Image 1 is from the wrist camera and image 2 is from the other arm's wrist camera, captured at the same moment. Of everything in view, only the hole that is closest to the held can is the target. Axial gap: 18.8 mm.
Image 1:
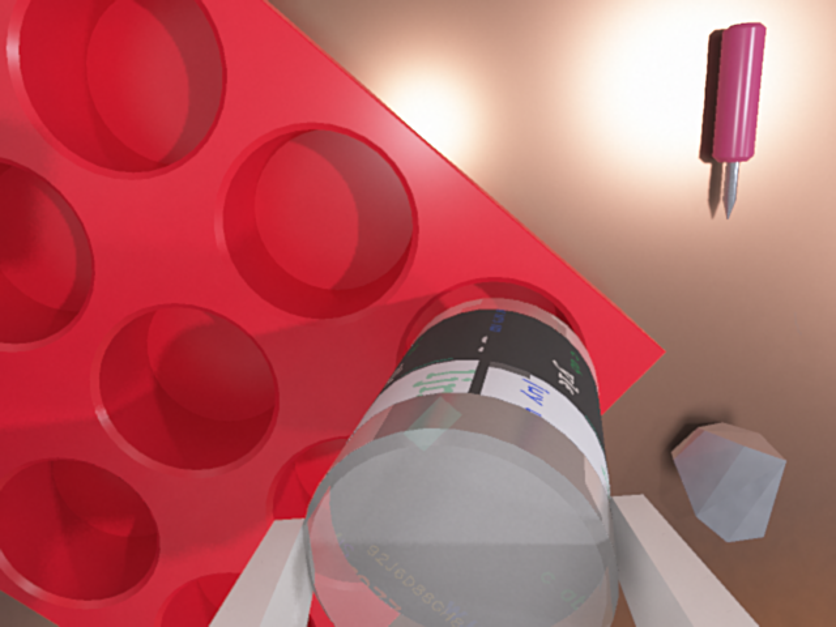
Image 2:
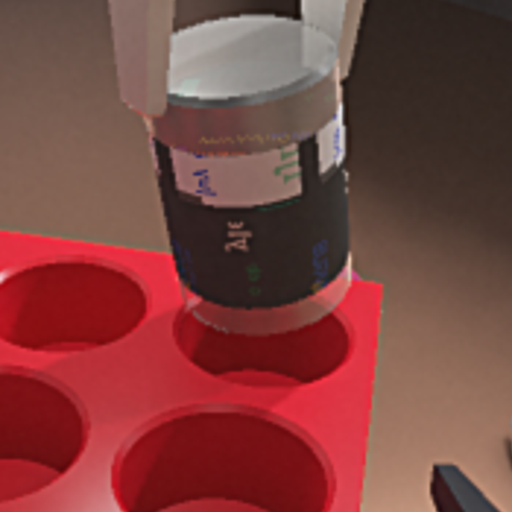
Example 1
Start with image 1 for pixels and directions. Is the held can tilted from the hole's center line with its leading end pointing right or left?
Right
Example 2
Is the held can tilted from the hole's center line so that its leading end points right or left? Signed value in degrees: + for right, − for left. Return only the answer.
12
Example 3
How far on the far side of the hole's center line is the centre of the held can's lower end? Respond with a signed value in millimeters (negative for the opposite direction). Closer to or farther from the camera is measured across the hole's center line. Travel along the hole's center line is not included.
-1.8
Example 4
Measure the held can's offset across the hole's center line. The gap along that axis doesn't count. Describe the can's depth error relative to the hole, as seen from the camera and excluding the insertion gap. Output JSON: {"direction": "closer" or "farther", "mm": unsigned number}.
{"direction": "closer", "mm": 1.8}
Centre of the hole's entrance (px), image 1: (491, 370)
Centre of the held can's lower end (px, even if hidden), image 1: (497, 388)
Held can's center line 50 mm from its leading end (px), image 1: (474, 481)
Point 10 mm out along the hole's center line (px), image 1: (494, 382)
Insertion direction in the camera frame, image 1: [0.01, -0.28, 0.96]
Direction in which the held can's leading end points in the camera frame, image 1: [0.22, -0.30, 0.93]
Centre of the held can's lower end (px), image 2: (265, 280)
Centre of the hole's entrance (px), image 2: (264, 330)
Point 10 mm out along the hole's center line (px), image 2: (266, 305)
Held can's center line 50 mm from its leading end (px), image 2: (248, 149)
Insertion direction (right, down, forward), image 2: [-0.02, 0.86, 0.51]
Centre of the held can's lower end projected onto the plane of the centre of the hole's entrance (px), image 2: (261, 327)
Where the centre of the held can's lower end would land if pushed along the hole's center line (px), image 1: (491, 365)
